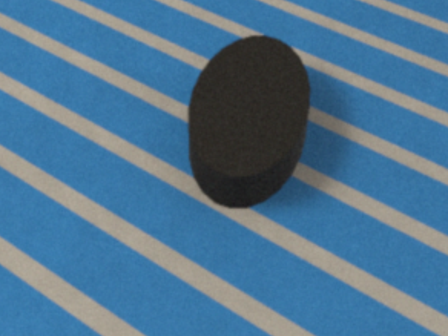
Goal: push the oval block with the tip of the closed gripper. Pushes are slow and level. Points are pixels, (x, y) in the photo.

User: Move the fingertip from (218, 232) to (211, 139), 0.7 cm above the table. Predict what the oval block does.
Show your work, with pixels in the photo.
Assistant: In the photo, it goes mostly up.
The center of mass is at (249, 114).
The push's line passes left of the center of mass.
Pushing up, left of the center of mass, turns it clockwise.
Answer: It slides, and turns clockwise by about 25° (seen from above).
